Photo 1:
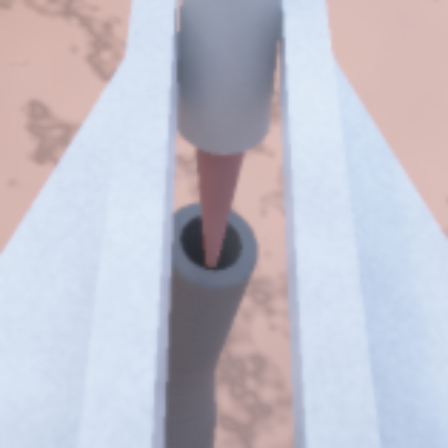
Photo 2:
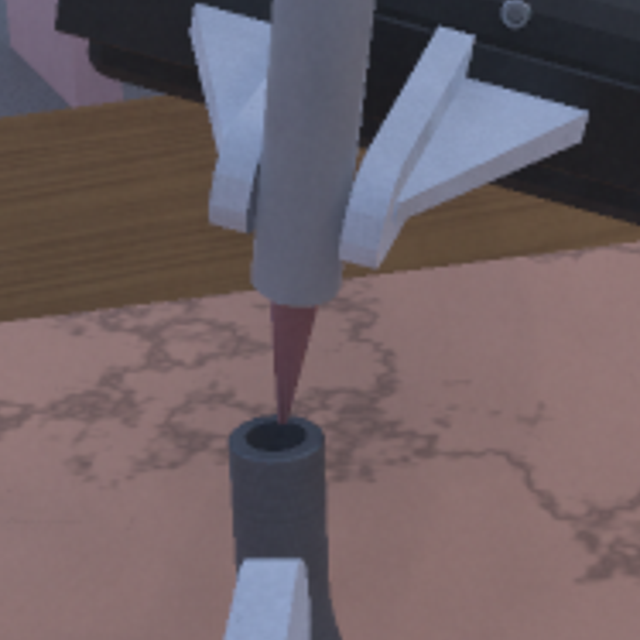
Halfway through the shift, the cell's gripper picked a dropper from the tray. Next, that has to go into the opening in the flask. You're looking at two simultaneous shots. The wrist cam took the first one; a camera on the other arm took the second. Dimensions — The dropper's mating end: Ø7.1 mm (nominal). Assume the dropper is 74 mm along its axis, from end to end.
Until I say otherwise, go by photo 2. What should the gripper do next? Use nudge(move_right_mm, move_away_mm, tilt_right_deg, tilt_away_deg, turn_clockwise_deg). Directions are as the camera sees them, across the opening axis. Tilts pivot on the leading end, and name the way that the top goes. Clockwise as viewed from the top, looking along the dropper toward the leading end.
nudge(-1.0, -3.4, -6, 11, 0)
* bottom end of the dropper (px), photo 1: (211, 263)
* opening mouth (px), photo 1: (211, 242)
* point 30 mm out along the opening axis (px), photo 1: (263, 93)
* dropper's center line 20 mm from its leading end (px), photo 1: (220, 146)
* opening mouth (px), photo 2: (276, 436)
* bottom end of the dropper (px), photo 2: (282, 420)
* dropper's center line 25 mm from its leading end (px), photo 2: (297, 274)
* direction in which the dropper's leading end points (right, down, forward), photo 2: [-0.15, 0.80, 0.58]
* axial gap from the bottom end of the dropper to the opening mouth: 1 mm
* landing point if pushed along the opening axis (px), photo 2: (282, 423)
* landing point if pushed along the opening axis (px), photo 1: (210, 265)
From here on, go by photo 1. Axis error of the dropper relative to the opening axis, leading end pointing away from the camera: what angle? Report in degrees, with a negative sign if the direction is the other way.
-6
